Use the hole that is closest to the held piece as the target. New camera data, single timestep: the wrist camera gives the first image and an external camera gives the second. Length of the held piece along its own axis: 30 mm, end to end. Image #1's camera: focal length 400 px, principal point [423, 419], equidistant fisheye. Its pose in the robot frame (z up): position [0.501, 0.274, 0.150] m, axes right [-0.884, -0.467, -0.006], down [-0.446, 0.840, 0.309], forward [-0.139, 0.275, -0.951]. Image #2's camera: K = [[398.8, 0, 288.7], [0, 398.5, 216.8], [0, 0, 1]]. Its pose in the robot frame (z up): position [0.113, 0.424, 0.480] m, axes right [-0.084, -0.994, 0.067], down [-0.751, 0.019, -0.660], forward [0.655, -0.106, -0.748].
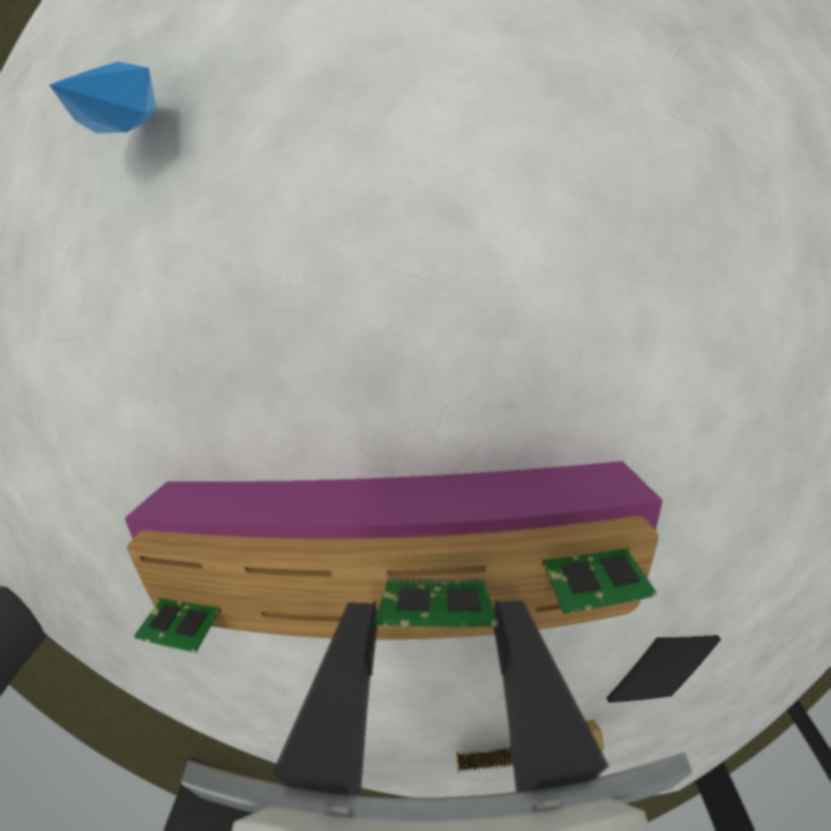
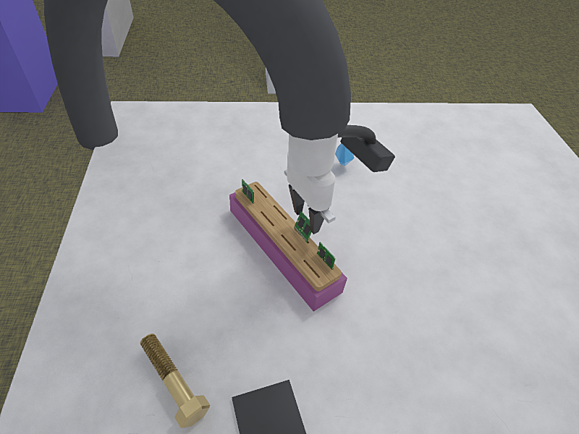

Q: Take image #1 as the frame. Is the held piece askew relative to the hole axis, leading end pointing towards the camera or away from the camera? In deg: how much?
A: Away, 19 deg
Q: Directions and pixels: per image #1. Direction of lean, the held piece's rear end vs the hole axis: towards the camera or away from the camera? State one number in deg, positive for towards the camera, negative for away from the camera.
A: 19
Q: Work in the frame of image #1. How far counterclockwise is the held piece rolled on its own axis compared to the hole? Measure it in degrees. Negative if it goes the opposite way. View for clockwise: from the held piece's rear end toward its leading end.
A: -3
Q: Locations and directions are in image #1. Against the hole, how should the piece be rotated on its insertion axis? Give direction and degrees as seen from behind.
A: Anticlockwise 3°
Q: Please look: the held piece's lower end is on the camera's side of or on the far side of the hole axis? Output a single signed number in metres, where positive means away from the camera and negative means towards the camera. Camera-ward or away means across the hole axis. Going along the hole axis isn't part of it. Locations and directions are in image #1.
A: 0.0021
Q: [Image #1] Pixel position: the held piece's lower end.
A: [436, 581]
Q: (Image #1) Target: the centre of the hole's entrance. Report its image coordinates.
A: [436, 571]
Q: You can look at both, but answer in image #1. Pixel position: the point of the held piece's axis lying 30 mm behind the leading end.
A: [435, 624]
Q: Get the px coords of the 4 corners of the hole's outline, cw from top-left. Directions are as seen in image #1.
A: [386, 570], [486, 565], [486, 572], [387, 576]
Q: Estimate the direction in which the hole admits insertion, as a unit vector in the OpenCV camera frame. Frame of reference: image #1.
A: [0.01, -0.31, 0.95]
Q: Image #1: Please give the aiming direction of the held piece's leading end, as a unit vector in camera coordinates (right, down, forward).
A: [0.03, 0.01, 1.00]
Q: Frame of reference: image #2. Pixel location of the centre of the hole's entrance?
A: [301, 235]
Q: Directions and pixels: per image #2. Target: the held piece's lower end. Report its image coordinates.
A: [300, 234]
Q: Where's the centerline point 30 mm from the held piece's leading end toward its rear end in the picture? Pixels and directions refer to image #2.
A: [307, 218]
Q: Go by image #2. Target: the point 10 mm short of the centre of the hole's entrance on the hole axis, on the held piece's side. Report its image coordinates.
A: [302, 230]
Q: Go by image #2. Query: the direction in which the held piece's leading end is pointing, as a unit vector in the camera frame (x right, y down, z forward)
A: [-0.32, 0.76, 0.57]
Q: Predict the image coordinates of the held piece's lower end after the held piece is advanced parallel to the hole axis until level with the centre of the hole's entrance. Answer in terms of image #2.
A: [300, 236]
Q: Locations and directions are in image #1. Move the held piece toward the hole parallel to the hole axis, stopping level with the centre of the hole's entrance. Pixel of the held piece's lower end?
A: [436, 576]
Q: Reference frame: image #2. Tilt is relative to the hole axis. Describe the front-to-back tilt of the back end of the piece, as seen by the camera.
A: Leaning away from the camera
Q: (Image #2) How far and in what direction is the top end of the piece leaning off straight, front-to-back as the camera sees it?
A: 14° away from the camera
